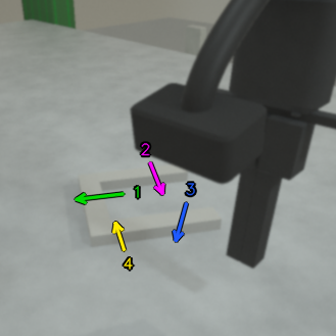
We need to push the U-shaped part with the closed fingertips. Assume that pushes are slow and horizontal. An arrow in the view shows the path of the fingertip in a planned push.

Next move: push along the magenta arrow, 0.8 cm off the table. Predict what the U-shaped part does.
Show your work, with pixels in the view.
The push goes from (150, 163) to (162, 193).
In the view, it goes mostly down.
The center of mass is at (131, 201).
The push's line passes right of the center of mass.
Pushing down, right of the center of mass, turns it clockwise.
Answer: It slides, and turns clockwise by about 25° (seen from above).
